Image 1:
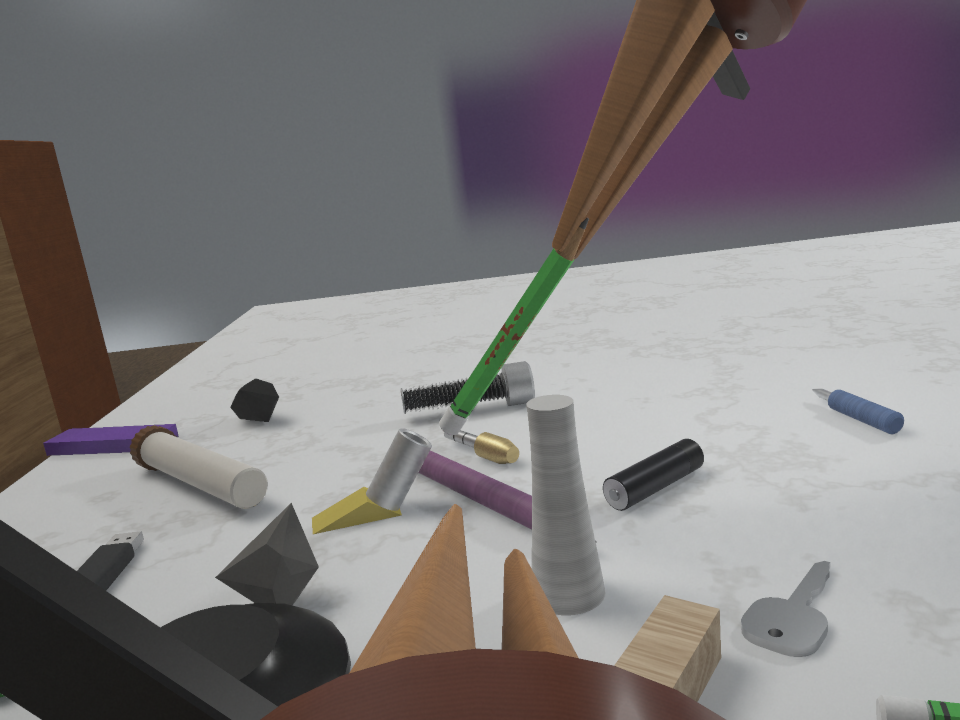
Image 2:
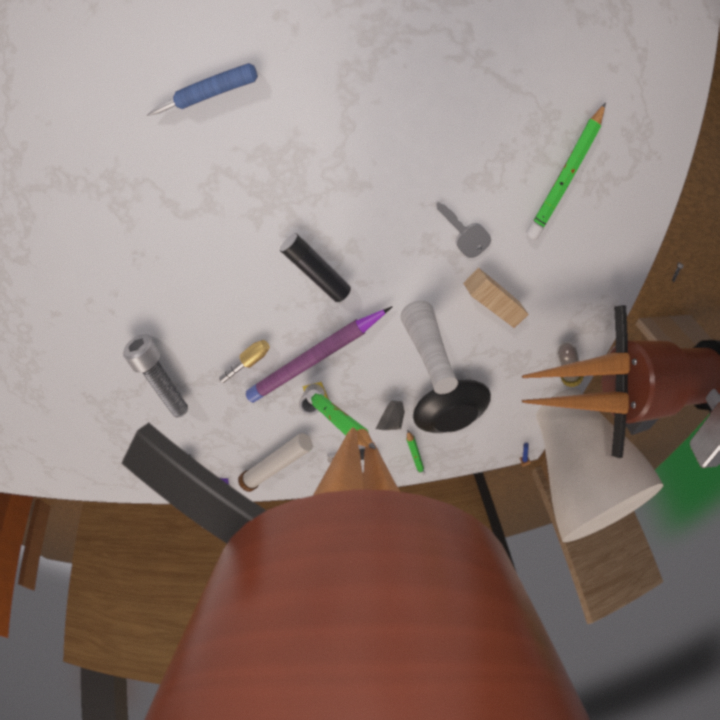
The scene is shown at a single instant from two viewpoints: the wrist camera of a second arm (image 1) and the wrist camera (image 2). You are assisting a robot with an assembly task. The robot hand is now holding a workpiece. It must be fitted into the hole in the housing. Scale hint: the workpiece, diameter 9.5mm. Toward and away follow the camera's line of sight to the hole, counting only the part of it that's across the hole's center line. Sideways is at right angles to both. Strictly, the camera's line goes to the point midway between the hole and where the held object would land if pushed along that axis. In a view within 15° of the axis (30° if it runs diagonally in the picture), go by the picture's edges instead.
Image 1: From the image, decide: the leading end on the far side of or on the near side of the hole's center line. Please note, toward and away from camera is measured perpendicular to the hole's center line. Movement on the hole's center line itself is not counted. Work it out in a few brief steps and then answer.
Image 1: leading end at (447, 428), hole at (415, 437)
Image 2: leading end at (312, 396), hole at (309, 405)
Let g be the gap along the axis, d the offset away from image 1's camera, and s the offset to the right in image 1
s ≈ 10.5 mm
In image 1 it looks 9.3 mm out along the axis: 0.97 g + 0.23 d = 9.3
In image 2 it looks -0.3 mm across the axis (right is positive): -0.94 d - 0.33 s = -0.3
Solving: g = 10.4 mm, d = -3.4 mm
So: near side
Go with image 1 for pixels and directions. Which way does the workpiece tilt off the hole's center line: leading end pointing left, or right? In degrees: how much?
5 deg left
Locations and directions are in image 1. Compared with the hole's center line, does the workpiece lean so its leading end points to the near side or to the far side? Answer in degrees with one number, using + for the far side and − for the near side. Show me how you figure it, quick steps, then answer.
If it were straight, the workpiece would be seen about 78° from end-on
It's seen about 58° from end-on
Its back end leans 78 - 58 = 20° to the near side, so its leading end points to the far side
So: 20
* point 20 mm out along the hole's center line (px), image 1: (437, 396)
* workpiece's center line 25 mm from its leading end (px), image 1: (476, 385)
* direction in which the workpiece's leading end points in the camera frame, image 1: [-0.49, 0.75, 0.45]
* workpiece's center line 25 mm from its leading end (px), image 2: (322, 404)
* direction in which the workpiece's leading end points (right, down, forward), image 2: [-0.36, -0.11, 0.93]
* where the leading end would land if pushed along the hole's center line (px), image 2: (314, 391)
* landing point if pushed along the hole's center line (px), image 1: (436, 450)
